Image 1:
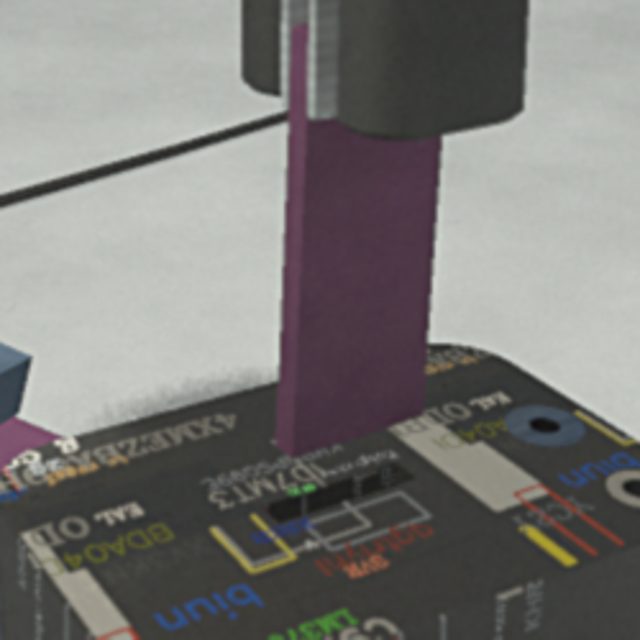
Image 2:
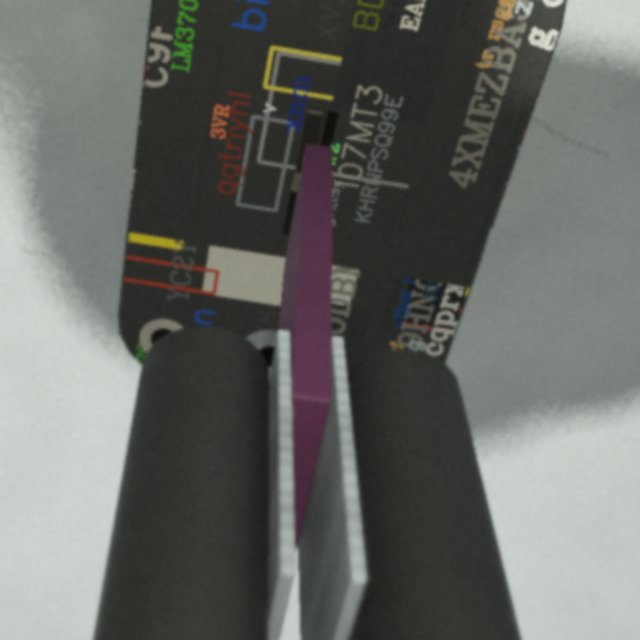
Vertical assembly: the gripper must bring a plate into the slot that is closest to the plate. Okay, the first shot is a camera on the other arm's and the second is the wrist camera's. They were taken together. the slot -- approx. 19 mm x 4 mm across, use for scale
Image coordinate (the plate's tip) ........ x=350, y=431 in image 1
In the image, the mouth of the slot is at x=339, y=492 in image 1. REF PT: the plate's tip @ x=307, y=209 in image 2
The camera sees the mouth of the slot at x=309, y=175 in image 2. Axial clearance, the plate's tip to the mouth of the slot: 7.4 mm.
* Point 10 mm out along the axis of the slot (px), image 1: x=342, y=413
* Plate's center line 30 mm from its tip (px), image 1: x=364, y=184
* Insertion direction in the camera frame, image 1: [-0.01, 0.97, 0.26]
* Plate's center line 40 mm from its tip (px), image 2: x=296, y=414
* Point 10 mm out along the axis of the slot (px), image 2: x=309, y=212
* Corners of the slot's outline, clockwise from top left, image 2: x=308, y=107, x=339, y=112, x=310, y=238, x=281, y=233
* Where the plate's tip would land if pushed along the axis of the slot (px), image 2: x=307, y=183
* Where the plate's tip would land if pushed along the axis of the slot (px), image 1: x=348, y=489

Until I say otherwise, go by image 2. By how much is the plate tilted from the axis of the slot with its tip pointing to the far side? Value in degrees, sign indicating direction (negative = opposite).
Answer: 0

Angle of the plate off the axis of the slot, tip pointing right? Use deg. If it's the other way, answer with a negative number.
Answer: 2

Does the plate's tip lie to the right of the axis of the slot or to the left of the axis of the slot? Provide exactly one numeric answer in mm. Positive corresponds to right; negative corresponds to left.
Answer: 0

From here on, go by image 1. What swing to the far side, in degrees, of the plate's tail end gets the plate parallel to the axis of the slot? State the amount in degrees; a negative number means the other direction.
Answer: 1

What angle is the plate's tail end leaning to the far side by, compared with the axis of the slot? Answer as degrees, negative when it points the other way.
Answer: -1
